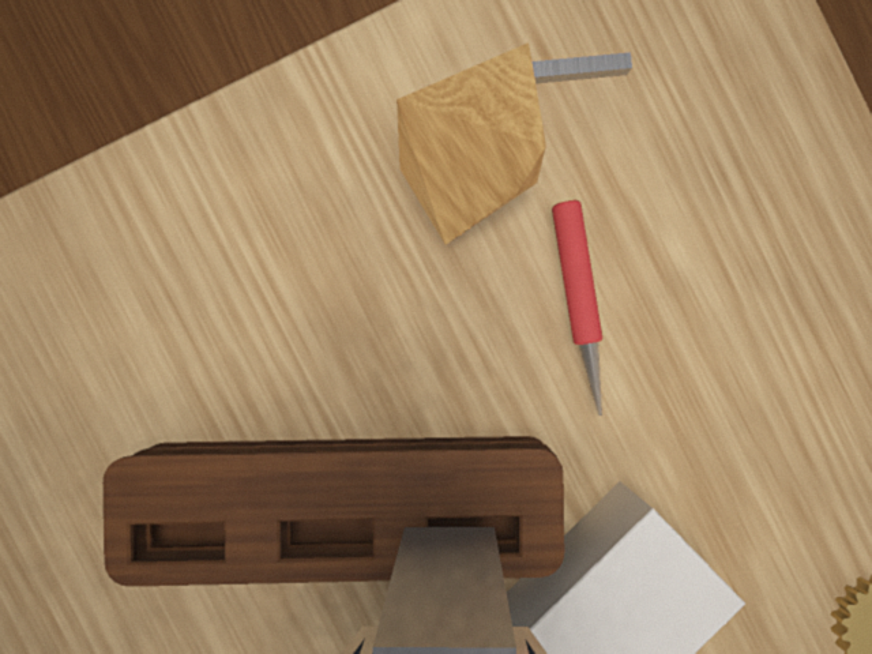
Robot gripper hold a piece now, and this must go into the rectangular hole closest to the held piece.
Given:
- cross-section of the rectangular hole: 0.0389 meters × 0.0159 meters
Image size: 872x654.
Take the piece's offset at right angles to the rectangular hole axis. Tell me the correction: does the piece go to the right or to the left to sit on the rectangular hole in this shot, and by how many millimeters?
To the right, 10.5 millimeters

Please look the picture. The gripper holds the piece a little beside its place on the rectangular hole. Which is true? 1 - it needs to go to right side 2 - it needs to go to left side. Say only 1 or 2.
1

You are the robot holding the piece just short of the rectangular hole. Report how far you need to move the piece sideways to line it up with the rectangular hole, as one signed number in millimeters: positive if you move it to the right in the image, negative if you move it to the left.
+10.5 mm

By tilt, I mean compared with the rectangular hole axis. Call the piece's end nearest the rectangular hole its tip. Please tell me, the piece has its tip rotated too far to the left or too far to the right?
Too far to the right.

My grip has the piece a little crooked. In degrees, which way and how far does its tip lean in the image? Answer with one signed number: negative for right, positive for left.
-1.7°
